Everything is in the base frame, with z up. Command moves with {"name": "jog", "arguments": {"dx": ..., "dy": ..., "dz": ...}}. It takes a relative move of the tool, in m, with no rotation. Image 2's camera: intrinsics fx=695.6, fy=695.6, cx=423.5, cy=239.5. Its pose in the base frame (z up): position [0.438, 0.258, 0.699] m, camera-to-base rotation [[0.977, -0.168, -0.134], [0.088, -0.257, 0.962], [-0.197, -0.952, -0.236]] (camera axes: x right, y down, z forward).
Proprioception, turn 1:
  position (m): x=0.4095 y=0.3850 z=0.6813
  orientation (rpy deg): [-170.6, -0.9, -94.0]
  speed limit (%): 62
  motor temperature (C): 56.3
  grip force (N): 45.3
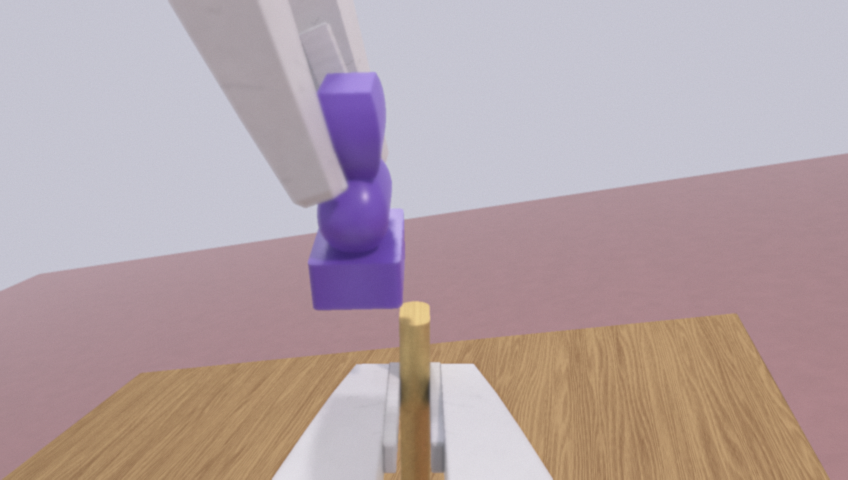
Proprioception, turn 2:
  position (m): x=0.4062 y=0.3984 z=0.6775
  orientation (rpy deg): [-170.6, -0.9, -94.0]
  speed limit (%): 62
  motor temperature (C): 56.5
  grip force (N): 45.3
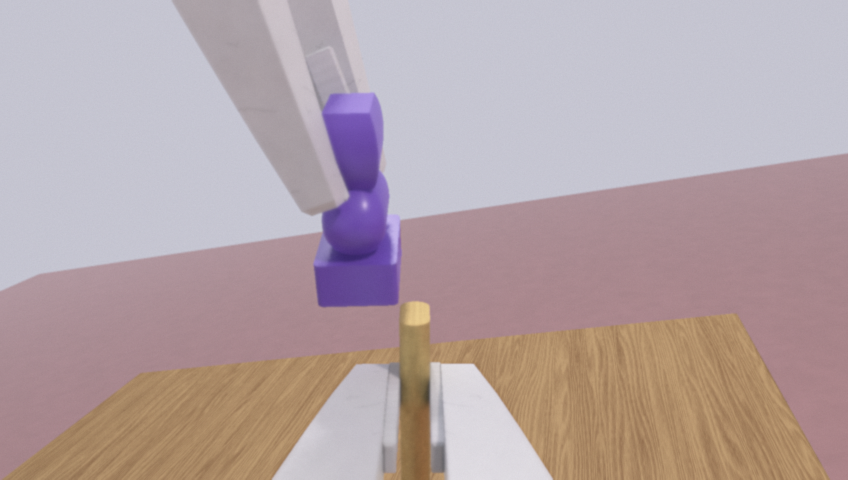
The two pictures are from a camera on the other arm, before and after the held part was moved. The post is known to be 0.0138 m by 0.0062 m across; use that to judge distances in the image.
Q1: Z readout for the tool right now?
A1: 0.6775
